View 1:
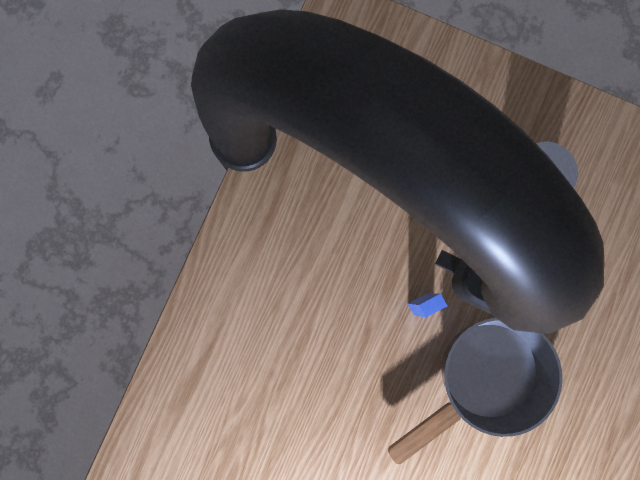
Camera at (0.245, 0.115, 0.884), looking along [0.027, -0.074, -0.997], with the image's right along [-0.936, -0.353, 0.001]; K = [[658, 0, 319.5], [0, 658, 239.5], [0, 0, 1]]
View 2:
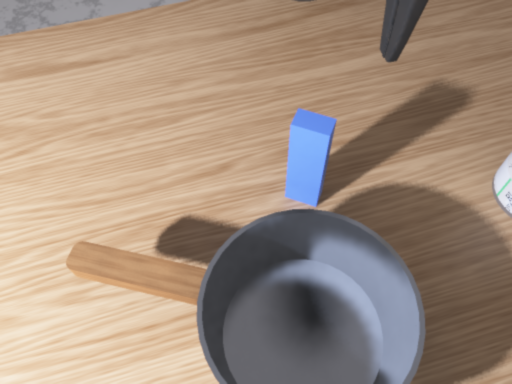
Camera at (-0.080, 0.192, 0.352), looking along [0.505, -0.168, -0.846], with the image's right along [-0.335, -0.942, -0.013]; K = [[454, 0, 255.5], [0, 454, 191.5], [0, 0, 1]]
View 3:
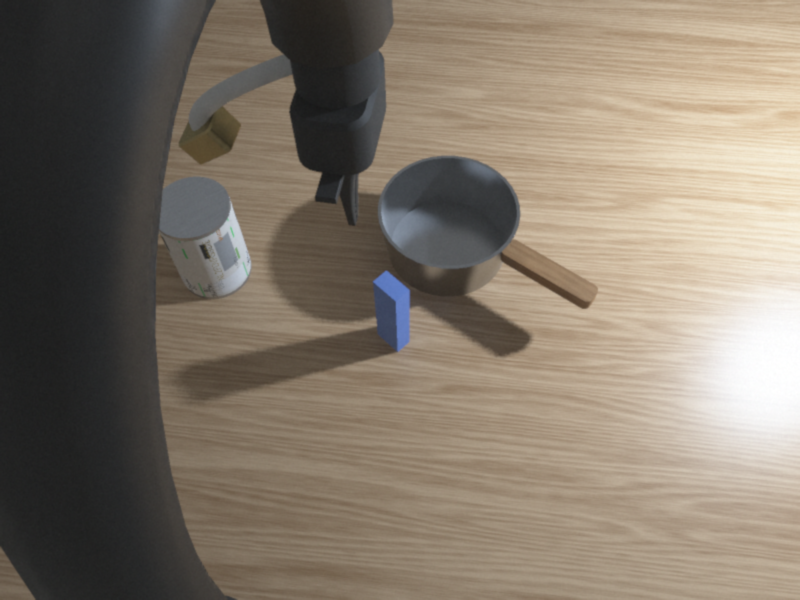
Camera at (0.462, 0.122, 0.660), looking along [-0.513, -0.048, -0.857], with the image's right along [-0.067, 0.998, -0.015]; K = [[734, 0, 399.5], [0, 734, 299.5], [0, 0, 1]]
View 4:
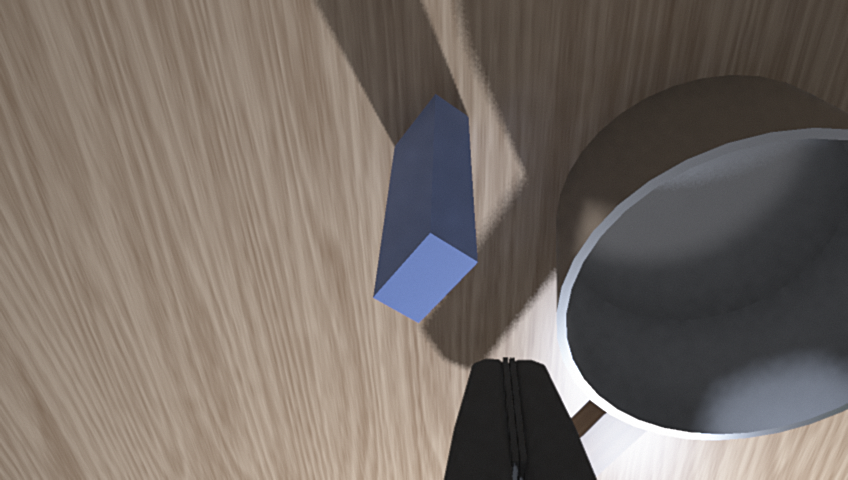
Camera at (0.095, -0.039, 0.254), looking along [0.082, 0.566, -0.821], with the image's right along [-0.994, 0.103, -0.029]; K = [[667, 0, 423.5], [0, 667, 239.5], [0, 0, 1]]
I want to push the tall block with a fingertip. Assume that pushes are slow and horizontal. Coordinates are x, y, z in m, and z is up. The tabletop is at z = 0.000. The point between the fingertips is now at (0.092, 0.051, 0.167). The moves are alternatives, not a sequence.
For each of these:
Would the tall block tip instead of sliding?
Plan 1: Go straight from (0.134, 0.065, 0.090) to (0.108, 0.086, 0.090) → Yes.
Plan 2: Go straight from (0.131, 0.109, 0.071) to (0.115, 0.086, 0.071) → Yes.
